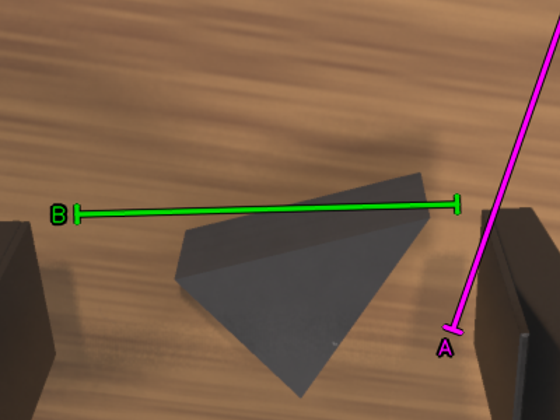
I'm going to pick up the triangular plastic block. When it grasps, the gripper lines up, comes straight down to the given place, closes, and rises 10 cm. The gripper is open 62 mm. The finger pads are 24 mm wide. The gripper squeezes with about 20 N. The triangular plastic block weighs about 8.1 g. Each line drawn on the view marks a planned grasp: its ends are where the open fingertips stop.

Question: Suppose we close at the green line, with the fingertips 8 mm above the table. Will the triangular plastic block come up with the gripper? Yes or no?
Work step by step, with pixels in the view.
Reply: Open fingertips: (77, 214) and (457, 204)
Way in: clear.
The fingers overlap it by 7 mm from their tips.
Width at the pads: 39 mm
Once gripped, the pads press on it about 25° from head-on.
Weight: about 8.1 g
Center of mass: (301, 275), 9 mm horizontally from the middle of where it's gripped
The pads can hold that.
Answer: Yes
